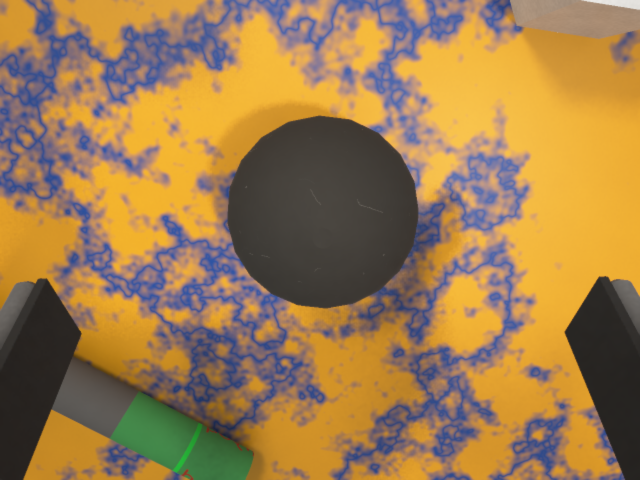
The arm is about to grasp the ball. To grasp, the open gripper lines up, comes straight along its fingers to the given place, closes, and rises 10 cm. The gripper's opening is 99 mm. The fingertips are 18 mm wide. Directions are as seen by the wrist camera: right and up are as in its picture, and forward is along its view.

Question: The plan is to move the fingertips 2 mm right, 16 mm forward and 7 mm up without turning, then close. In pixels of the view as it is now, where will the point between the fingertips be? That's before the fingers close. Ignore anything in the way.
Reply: (331, 265)

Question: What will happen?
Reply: It slips out of the fingers as they lift.

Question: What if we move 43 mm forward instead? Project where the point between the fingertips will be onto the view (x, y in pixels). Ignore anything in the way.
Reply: (321, 284)

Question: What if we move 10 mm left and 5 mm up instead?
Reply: (270, 277)

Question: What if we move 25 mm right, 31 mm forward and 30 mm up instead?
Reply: (418, 173)
